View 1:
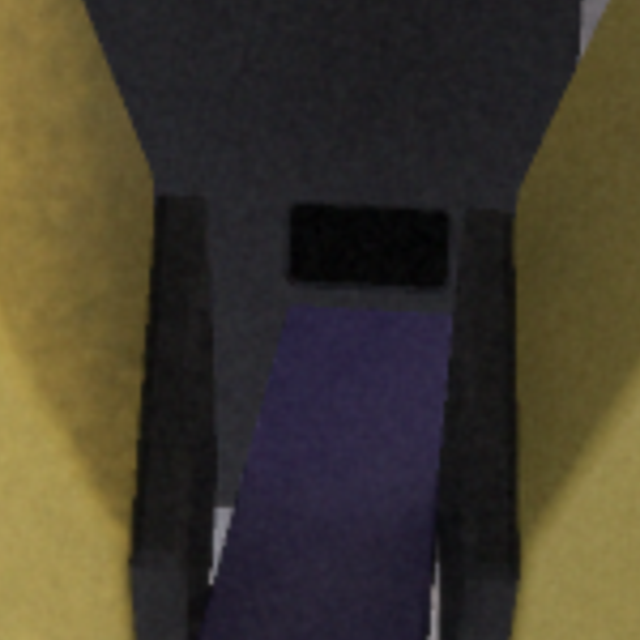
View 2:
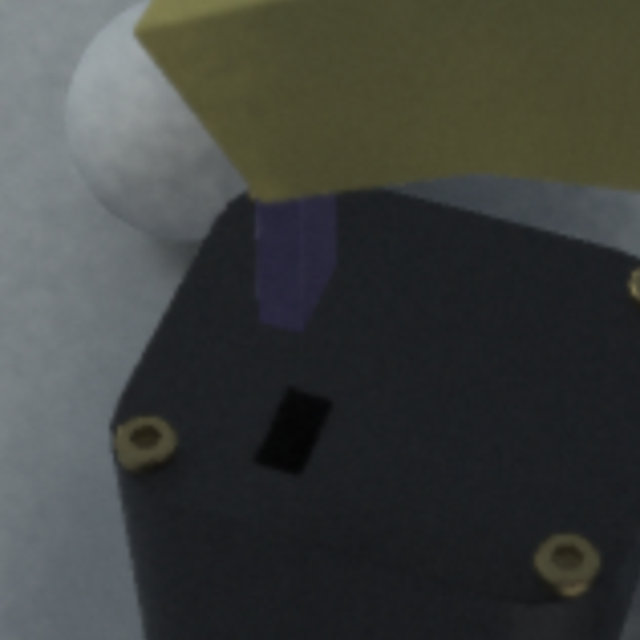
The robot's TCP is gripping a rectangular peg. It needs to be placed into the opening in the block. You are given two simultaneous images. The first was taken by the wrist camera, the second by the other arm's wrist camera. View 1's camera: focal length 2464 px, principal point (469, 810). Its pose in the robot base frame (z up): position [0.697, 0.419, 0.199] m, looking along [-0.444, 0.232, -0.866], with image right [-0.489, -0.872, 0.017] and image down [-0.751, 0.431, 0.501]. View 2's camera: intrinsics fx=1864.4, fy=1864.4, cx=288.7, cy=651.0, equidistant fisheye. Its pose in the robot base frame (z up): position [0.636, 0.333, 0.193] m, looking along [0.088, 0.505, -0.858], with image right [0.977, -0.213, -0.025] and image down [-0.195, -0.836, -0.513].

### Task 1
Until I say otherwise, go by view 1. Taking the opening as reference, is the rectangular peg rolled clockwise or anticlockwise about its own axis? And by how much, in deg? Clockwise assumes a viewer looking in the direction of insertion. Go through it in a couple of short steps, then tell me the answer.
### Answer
Across its tip, its midline runs from (295, 338) to (446, 348)
Matched to the opening, that would run from (295, 338) to (446, 348)
So it's rolled about 0°
Answer: 0°

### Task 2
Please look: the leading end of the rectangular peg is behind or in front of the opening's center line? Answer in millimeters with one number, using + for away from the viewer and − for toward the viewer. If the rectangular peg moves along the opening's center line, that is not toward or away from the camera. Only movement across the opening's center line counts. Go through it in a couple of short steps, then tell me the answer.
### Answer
View 1: tip at (371, 343), opening at (369, 248)
View 2: tip at (298, 295), opening at (294, 429)
Let g be the gap along the axis, d the offset away from view 1's camera, and s the offset to the right in view 1
s ≈ 0.4 mm
In view 1 it looks 5.3 mm out along the axis: 0.3 g + 0.96 d = 5.3
In view 2 it looks 12.3 mm out along the axis: 0.61 g + 0.31 d - 0.73 s = 12.3
Solving: g = 21.2 mm, d = -1.1 mm
Answer: -1.1

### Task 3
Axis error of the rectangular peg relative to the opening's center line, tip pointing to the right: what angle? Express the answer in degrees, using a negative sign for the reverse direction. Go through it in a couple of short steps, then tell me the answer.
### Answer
Tip at (371, 343)
30 mm back along its center line: (332, 560)
If it were straight, that would be at (359, 561)
The difference has a component of 27.5 px to the left
At about 21.65 px/mm, that's 27.5 / 21.65 = 1.3 mm
Its back end leans asin(1.3 / 30) = 2° that way, so its tip points to the right
Answer: 2
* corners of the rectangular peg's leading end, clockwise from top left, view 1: (295, 309), (448, 318), (445, 376), (294, 367)
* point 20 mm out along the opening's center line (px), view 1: (362, 353)
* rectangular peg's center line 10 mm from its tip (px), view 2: (297, 217)
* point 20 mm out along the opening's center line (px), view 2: (289, 297)
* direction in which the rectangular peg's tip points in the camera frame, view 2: [0.01, 0.55, 0.84]
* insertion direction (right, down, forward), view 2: [0.02, 0.51, 0.86]
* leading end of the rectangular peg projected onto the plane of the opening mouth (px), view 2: (302, 435)
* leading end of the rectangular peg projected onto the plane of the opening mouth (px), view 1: (376, 232)

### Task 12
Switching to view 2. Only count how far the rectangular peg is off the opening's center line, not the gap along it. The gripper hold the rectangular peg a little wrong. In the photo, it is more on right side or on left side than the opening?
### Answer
Right side

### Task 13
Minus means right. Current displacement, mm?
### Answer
-0.8 mm
